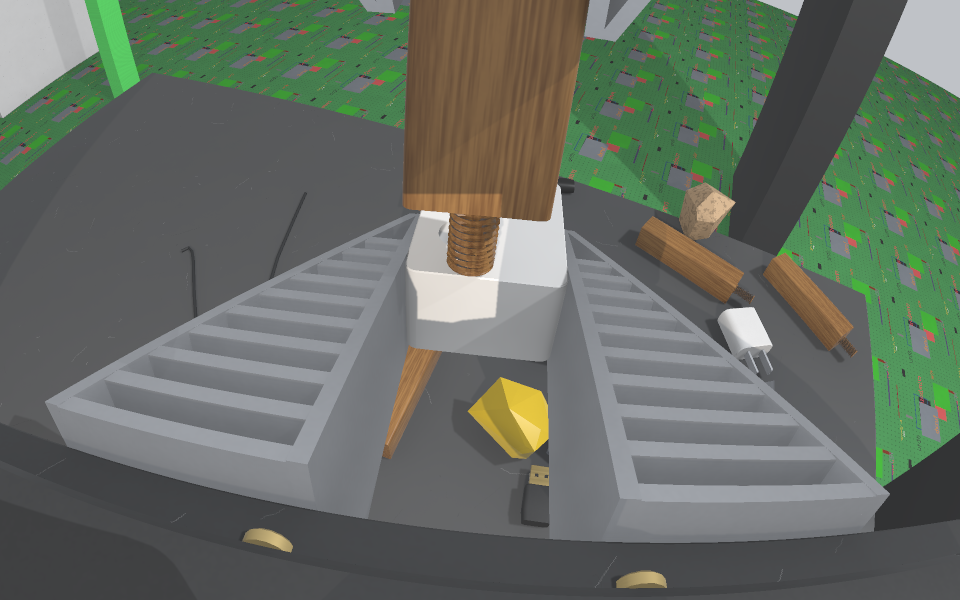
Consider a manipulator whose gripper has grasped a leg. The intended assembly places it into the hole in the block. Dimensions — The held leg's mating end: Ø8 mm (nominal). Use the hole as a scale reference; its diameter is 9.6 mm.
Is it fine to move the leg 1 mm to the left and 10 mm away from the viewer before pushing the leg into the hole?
Yes. It's already straight, so go ahead.
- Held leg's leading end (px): (470, 262)
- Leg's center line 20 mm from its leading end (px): (481, 152)
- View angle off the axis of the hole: 55 degrees
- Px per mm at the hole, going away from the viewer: 3.2
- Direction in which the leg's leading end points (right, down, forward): [-0.09, 0.75, 0.66]
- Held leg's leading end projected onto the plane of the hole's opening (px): (469, 267)
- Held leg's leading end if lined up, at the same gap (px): (465, 229)
